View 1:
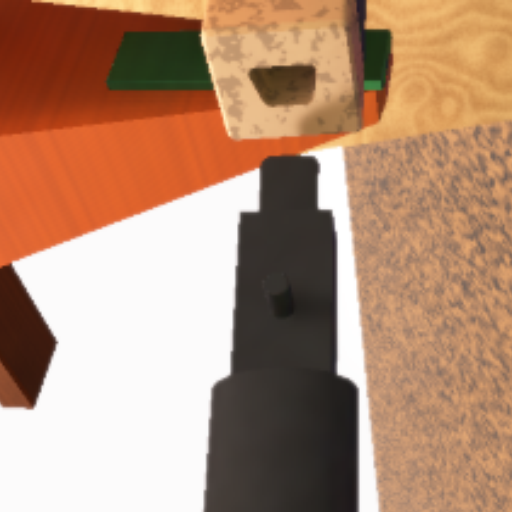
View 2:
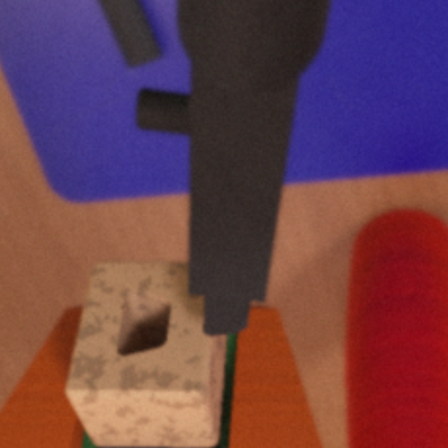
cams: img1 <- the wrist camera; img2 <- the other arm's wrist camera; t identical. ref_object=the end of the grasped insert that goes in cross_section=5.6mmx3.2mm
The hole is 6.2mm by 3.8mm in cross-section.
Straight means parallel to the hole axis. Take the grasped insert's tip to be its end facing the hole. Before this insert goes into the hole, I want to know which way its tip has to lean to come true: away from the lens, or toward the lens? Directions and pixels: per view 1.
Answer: Away from the lens

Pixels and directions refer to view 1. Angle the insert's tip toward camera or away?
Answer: away

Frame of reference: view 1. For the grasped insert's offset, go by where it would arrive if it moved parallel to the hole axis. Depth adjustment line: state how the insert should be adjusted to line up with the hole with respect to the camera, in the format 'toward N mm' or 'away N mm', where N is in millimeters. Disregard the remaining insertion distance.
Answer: toward 6.5 mm

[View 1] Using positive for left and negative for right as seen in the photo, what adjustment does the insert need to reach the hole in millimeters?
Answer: +1.3 mm

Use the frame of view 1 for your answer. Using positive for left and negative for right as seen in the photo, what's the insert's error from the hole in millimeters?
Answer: -1.3 mm

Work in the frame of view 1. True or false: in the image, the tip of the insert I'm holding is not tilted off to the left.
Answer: False

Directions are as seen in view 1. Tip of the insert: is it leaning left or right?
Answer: Left.
